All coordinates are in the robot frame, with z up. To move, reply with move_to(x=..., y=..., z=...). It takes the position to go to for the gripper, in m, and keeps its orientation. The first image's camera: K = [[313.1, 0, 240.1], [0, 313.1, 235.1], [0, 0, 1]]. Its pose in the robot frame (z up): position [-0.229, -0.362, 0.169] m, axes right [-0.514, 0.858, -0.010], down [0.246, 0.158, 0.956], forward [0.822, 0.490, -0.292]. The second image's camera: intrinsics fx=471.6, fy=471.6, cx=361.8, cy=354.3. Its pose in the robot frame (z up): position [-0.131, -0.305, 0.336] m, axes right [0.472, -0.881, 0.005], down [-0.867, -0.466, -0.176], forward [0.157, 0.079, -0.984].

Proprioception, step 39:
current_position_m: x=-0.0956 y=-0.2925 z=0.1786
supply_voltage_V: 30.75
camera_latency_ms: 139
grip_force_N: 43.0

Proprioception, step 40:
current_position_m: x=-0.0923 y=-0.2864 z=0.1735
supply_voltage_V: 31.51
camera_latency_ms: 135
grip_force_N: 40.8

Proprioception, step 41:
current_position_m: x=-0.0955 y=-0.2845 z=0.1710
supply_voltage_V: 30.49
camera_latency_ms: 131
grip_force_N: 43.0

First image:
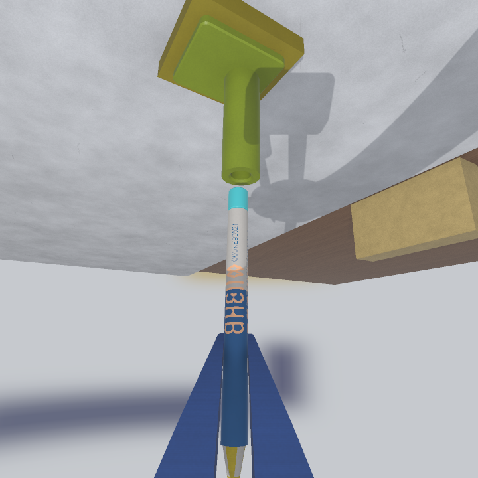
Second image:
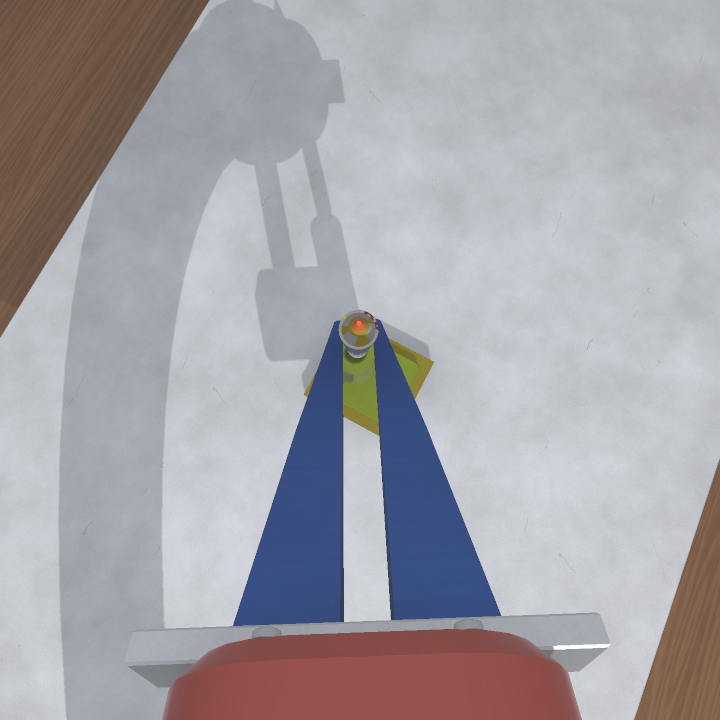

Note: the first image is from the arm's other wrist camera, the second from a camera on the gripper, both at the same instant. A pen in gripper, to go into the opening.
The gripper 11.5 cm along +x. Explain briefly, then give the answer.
Now at x=-0.0955 y=-0.2845 z=0.1710
Move by x=0.1150 y=0.0000 z=0.0000
x: -0.0955 + 0.1150 = 0.0195
y: -0.2845 + 0.0000 = -0.2845
z: 0.1710 + 0.0000 = 0.1710
So: move_to(x=0.0195, y=-0.2845, z=0.1710)

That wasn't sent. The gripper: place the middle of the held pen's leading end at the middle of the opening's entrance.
move_to(x=-0.0962, y=-0.2833, z=0.1620)

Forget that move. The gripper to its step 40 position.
move_to(x=-0.0923, y=-0.2864, z=0.1735)

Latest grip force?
43.0 N
